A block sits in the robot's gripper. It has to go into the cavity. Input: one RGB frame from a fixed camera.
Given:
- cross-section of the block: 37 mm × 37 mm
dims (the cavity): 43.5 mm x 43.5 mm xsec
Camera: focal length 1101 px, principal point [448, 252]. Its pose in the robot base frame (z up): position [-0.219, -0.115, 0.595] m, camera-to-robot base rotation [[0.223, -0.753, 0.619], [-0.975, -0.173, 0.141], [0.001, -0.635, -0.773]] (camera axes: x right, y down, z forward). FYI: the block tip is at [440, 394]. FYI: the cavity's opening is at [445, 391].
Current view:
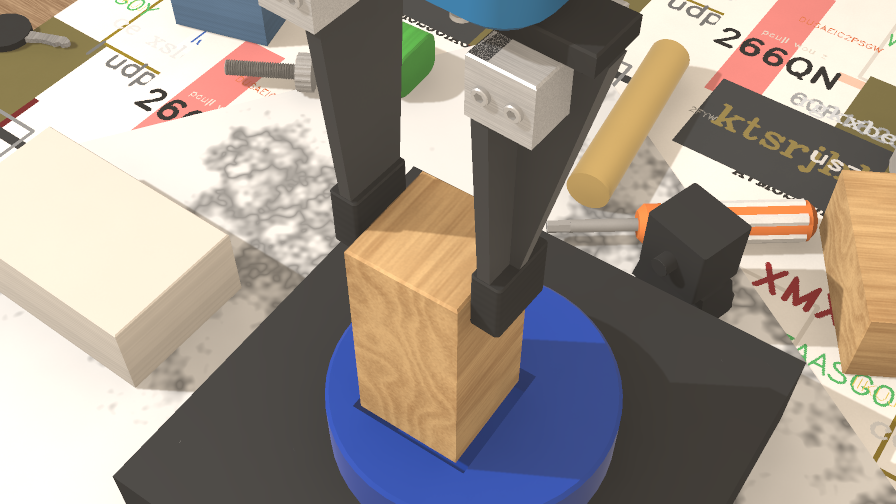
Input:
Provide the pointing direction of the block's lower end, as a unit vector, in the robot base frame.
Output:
[-0.01, 0.00, -1.00]

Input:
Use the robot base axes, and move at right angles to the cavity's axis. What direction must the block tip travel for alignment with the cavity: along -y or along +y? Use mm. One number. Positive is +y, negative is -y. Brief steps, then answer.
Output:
Move right ≈ 1.6 mm, along [0.23, -0.97, 0.00]
Move farther from the camera ≈ 2.6 mm, along [0.97, 0.23, 0.00]
y: 1.6 × -0.97 + 2.6 × 0.23 = -1.0 mm
Final answer: -1.0

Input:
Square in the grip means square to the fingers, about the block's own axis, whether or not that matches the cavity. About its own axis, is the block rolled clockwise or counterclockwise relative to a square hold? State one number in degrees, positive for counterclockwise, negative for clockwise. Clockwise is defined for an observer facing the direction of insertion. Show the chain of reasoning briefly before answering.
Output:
Across its lower end, its midline runs from [396, 368] to [486, 420]
Square in the fingers, that would run from [398, 366] to [484, 423]
So it's rolled about 3° counterclockwise
Final answer: 3

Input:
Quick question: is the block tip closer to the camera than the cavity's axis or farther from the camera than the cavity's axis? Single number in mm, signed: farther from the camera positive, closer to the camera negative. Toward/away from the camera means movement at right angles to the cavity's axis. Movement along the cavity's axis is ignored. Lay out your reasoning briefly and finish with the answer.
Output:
Lower end at [440, 394], cavity at [445, 391]
Gap along the axis ≈ 2.2 mm
Pushed straight in, it lands at [440, 397]
Its miss has a component of 6.7 px closer to the camera
Scale that way ≈ 2.59 px/mm
Offset = 6.7 / 2.59 = 2.6 mm
Final answer: -2.6

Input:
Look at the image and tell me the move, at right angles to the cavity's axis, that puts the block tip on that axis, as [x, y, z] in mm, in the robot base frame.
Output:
[2.9, -1.0, 0.0]

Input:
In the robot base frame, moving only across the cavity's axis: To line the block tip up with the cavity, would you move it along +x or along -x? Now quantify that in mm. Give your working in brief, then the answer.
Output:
Move right ≈ 1.6 mm, along [0.23, -0.97, 0.00]
Move farther from the camera ≈ 2.6 mm, along [0.97, 0.23, 0.00]
x: 1.6 × 0.23 + 2.6 × 0.97 = 2.9 mm
Final answer: +x, 2.9 mm

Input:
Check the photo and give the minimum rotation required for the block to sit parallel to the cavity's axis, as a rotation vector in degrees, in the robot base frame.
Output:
[0, -1, 0]

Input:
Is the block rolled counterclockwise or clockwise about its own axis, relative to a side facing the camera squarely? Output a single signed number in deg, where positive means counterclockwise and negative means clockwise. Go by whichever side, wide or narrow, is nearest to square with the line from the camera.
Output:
-35

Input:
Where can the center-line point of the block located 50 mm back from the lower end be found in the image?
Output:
[439, 301]

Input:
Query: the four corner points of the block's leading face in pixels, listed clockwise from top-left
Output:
[427, 332], [515, 382], [455, 461], [364, 406]

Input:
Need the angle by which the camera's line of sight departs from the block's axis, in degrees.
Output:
33°

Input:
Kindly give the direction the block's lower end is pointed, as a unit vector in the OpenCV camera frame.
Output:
[0.00, 0.64, 0.77]
